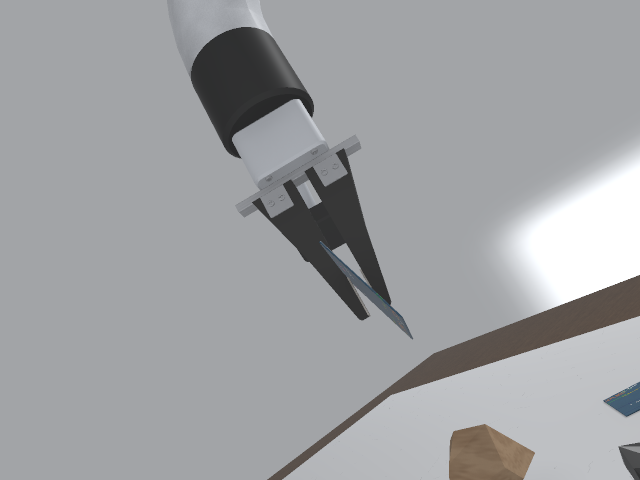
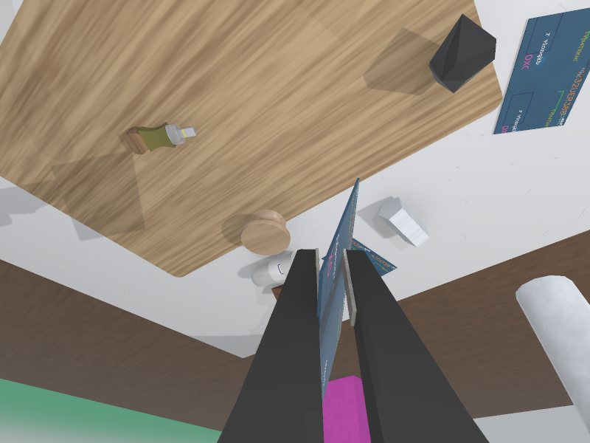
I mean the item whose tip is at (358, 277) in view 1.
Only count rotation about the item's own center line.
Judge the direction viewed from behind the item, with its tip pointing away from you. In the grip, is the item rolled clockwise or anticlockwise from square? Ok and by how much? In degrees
17 deg clockwise
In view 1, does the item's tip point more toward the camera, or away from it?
toward
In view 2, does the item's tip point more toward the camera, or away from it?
away
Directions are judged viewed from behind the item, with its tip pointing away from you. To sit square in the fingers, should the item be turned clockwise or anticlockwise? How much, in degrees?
17 deg anticlockwise
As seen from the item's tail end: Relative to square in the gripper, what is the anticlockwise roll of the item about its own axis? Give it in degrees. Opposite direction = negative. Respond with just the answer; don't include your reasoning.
-17
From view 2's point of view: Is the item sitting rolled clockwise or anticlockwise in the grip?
clockwise
